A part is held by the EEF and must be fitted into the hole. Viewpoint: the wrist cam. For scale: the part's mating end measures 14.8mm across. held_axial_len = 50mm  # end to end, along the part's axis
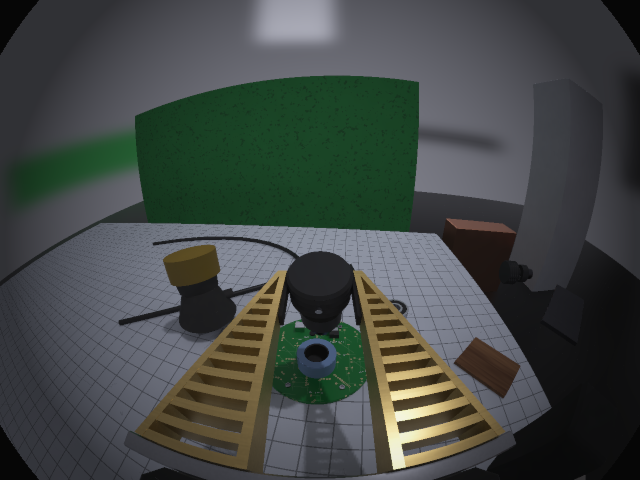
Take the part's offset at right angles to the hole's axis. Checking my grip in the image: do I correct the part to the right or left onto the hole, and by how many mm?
Left, 3.5 mm

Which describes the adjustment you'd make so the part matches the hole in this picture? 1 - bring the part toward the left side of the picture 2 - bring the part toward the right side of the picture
1

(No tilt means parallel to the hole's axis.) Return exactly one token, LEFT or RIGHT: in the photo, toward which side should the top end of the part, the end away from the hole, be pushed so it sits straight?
RIGHT

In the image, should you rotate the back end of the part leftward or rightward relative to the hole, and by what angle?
Rightward, 2°

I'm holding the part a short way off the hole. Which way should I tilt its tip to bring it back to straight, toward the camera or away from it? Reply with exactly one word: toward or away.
toward

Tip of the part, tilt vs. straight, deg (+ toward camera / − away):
-15°

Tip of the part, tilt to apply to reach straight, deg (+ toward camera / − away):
15°
